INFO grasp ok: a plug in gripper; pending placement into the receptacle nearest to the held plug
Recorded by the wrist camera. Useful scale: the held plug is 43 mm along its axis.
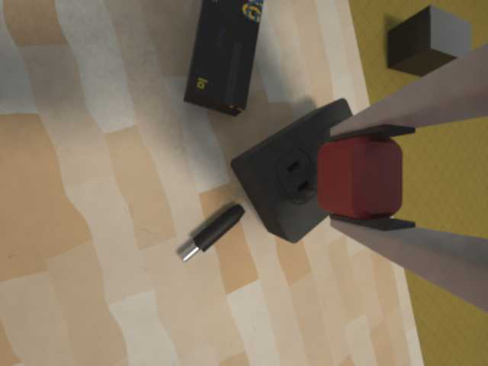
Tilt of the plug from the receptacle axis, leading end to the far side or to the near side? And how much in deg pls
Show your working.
Leading end at (310, 177)
30 mm back along its center line: (355, 177)
If it were straight, that would be at (356, 176)
The difference has a component of 0.8 px to the near side
At about 1.75 px/mm, that's 0.8 / 1.75 = 0.5 mm
Its tail end leans asin(0.5 / 30) = 1° that way, so its leading end points to the far side
Answer: Far side, 1°

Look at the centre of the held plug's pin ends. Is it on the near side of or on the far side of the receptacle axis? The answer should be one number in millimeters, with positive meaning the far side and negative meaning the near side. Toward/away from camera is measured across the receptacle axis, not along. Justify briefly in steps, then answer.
Leading end at (310, 177), receptacle at (298, 176)
Gap along the axis ≈ 3.4 mm
Pushed straight in, it lands at (306, 177)
Its miss has a component of 7.7 px to the far side
Scale that way ≈ 1.48 px/mm
Offset = 7.7 / 1.48 = 5.2 mm
Answer: 5.2

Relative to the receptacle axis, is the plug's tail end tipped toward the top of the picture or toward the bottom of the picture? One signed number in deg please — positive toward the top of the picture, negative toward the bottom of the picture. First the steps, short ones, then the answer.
Leading end at (310, 177)
30 mm back along its center line: (355, 177)
If it were straight, that would be at (356, 176)
The difference has a component of 0.7 px toward the bottom of the picture
At about 2.36 px/mm, that's 0.7 / 2.36 = 0.3 mm
Its tail end leans asin(0.3 / 30) = 1° that way, so its leading end points toward the top of the picture
Answer: -1

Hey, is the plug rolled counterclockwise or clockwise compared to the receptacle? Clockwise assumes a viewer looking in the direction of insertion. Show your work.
Across its leading end, its midline runs from (310, 190) to (310, 164)
Matched to the receptacle, that would run from (315, 188) to (304, 166)
So it's rolled about 31° clockwise
Answer: Clockwise

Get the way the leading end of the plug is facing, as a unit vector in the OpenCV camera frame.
[-0.35, -0.01, 0.94]

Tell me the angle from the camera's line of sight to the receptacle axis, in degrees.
36°
